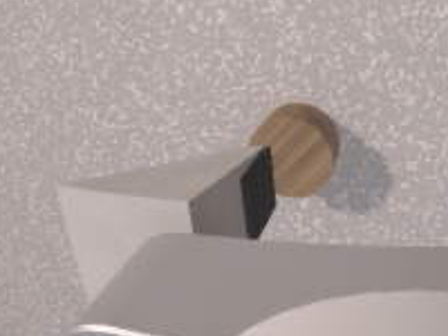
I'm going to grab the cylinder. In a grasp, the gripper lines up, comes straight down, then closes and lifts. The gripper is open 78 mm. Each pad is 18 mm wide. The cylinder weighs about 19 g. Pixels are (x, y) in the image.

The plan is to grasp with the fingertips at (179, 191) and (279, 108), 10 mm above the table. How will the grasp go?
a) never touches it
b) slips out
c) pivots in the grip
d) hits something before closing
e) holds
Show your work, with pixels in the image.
Way in: a finger hits the cylinder at (277, 118).
Answer: d
